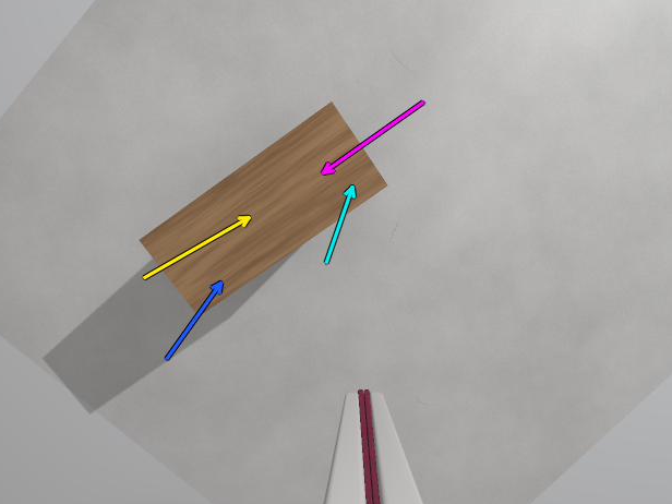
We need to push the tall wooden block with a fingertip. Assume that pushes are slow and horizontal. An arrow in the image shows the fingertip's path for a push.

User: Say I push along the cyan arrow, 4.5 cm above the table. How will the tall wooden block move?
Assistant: It slides, and turns counterclockwise by about 10° (seen from above).

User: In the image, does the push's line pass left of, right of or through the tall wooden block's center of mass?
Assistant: Right of it

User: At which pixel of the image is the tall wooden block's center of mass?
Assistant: [274, 204]

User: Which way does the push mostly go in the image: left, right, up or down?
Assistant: up

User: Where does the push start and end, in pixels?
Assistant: From [326, 262] to [352, 187]
